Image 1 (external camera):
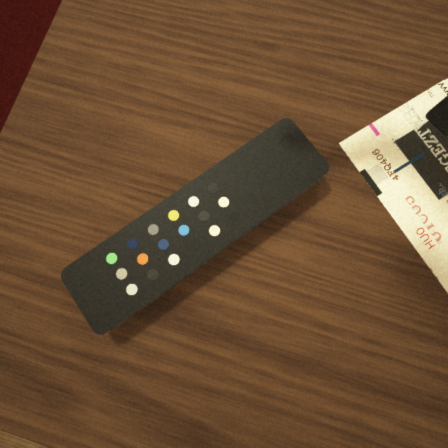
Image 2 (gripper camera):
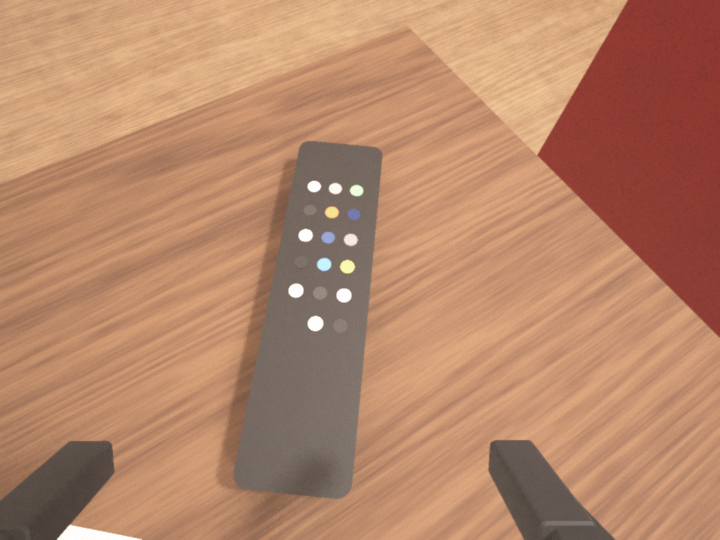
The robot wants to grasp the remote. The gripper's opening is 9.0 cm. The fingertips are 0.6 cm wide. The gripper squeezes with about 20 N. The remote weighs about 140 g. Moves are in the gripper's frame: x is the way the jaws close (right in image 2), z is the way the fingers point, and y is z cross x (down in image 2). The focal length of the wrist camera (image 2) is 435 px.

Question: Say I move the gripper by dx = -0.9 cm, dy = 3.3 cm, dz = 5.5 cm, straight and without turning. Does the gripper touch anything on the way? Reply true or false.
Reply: false
